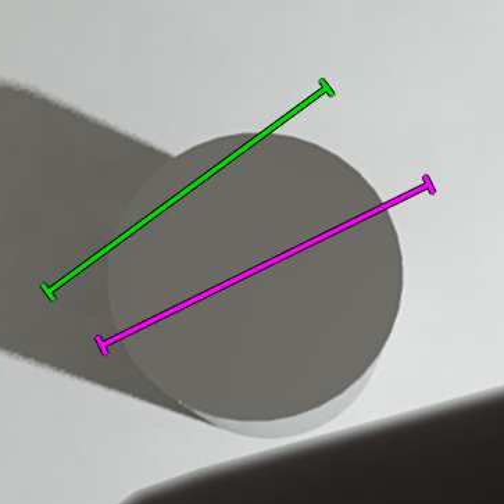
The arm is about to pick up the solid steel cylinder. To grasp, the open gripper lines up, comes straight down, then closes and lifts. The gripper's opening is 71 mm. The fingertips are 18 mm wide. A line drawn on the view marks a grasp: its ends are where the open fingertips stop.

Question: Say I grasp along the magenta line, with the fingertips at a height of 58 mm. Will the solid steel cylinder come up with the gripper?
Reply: Yes.
